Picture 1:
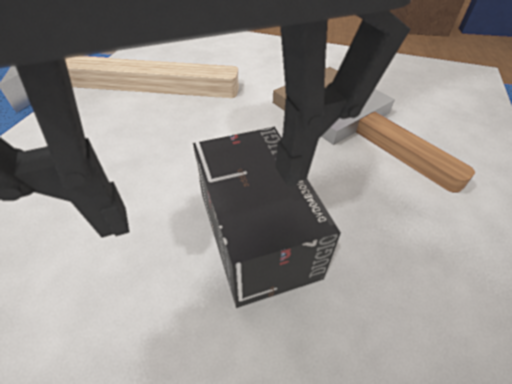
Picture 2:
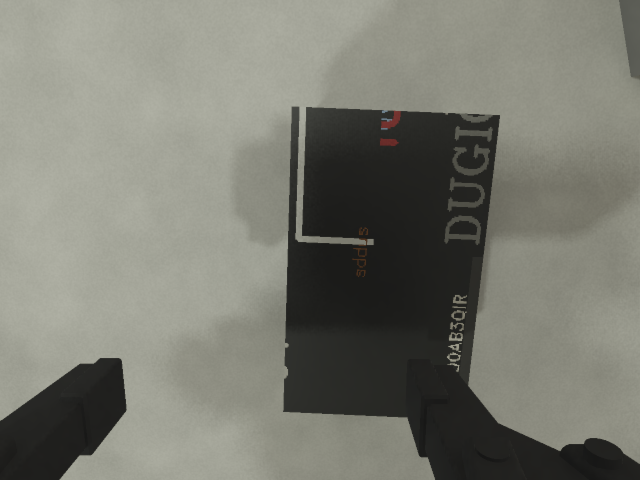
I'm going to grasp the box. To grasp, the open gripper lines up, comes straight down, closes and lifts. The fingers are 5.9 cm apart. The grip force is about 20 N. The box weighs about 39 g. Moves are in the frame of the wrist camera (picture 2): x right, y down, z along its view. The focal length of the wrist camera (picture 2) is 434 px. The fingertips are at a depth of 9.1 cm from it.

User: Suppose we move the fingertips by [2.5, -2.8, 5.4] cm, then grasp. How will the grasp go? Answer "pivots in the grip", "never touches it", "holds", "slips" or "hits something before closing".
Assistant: holds

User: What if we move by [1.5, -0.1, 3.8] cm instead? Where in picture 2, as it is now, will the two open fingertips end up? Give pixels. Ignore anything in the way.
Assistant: [233, 338] and [432, 339]

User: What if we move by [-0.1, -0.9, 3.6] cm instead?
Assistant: [178, 313] and [378, 314]

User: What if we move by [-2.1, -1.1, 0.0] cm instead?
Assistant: [25, 330] and [305, 331]

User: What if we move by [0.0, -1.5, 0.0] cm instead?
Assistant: [125, 314] and [405, 315]

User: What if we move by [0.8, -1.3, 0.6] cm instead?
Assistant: [172, 315] and [436, 316]
